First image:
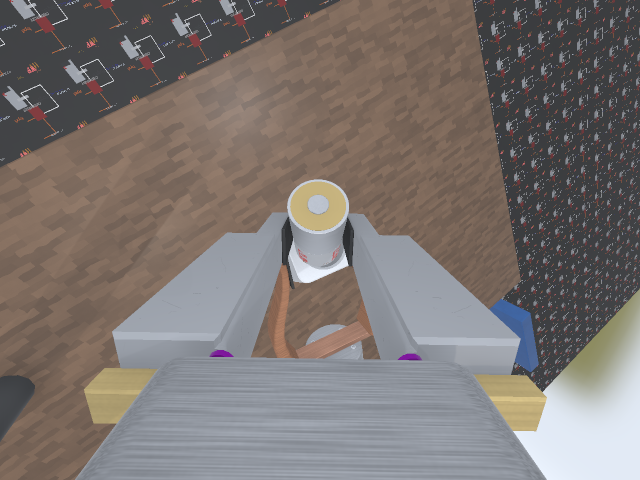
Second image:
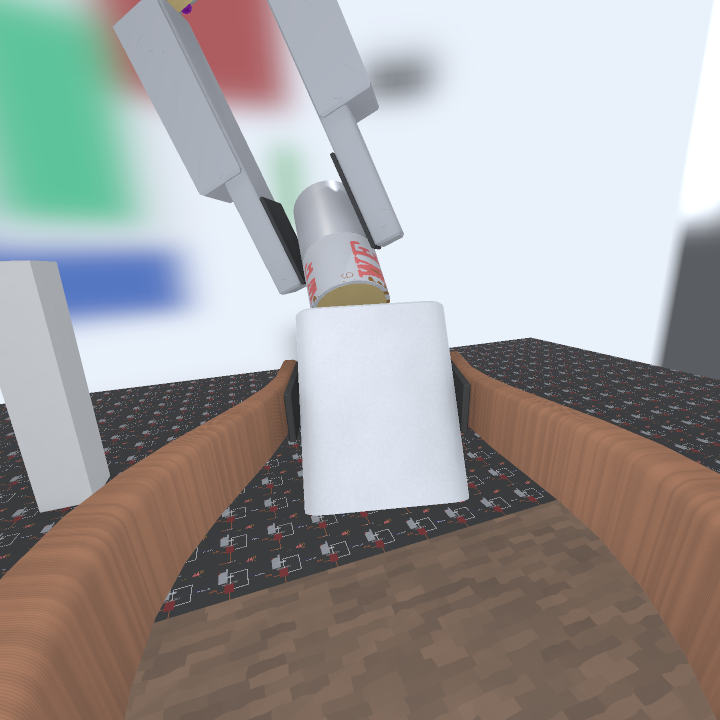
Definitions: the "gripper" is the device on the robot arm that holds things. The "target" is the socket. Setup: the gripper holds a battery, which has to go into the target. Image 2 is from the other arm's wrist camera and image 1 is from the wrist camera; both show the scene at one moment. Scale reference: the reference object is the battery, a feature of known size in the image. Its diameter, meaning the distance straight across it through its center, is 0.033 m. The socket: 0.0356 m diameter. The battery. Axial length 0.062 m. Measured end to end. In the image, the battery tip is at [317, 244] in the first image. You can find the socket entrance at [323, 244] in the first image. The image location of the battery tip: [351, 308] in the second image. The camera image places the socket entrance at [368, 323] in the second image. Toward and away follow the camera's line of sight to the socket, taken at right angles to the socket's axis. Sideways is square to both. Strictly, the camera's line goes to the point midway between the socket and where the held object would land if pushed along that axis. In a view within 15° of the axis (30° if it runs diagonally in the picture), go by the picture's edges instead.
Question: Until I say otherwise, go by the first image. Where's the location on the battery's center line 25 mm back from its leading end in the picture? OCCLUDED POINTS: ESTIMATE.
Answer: [317, 231]

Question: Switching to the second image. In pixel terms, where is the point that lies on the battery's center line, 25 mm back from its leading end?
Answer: [340, 264]

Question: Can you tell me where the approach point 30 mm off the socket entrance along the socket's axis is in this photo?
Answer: [362, 255]

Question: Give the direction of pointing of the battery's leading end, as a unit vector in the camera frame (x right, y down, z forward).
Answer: [0.21, 0.86, -0.47]

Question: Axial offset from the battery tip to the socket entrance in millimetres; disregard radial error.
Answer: 7 mm

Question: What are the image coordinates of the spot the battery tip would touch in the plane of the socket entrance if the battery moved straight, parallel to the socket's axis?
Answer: [352, 325]

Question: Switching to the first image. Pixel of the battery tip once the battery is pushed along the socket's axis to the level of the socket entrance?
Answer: [315, 245]

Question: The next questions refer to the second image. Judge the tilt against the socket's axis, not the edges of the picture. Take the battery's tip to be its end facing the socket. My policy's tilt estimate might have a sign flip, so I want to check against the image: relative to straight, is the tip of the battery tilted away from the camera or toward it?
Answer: The tip is tilted toward the camera.

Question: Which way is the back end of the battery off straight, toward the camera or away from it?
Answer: Away from the camera, by 17°.

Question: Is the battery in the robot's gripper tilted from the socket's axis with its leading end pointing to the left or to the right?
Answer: Right

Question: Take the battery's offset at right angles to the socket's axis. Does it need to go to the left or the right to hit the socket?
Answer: right

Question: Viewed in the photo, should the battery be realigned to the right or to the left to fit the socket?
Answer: Right

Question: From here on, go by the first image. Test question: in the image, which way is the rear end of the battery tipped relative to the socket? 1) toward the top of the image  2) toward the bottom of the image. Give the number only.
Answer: 1

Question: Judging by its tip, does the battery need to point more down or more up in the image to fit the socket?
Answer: up
